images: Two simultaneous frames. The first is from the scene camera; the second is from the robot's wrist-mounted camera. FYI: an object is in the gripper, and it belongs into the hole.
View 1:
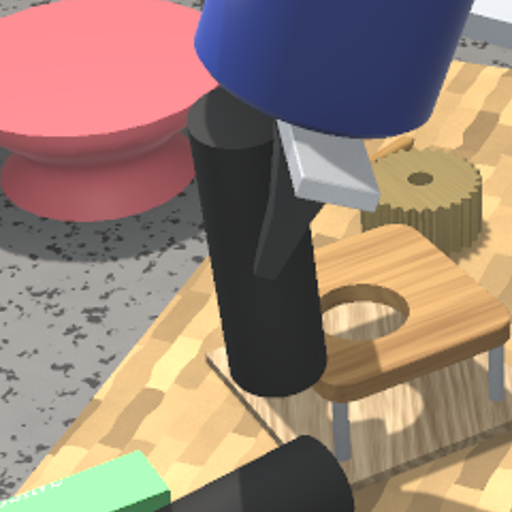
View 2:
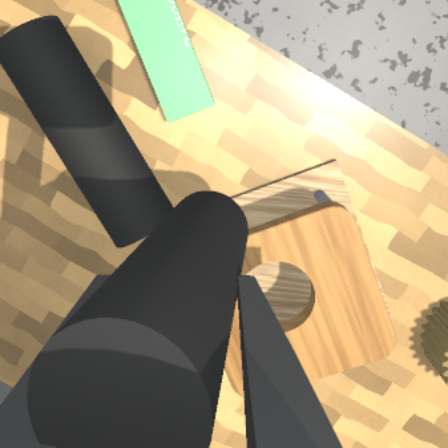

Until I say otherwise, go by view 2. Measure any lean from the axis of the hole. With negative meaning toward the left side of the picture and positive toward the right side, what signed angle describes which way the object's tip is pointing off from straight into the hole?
+7°
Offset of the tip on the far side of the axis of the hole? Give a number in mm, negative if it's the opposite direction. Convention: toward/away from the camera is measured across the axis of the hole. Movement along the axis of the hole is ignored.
-32.2
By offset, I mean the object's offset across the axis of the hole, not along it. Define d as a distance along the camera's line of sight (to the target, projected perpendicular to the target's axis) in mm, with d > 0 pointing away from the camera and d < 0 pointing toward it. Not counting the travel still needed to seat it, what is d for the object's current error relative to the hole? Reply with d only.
-32.2
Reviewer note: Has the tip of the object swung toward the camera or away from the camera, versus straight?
The tip has swung 5° away from the camera.
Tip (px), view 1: (278, 362)
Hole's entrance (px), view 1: (360, 311)
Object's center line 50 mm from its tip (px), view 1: (259, 236)
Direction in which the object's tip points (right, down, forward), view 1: [0.15, 0.76, 0.63]
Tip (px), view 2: (208, 229)
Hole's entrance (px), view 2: (276, 297)
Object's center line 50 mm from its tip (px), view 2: (179, 287)
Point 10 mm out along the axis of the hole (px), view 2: (279, 312)
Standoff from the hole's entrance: 3.8 mm
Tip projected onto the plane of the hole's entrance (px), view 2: (208, 225)
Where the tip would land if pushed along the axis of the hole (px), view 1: (278, 372)
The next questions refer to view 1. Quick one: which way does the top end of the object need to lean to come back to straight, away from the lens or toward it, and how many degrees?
Away from the lens, 8°
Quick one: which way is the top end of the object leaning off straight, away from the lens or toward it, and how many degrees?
Toward the lens, 8°
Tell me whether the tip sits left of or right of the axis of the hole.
Left
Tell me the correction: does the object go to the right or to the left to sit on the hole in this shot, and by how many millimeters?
To the right, 25.9 millimeters
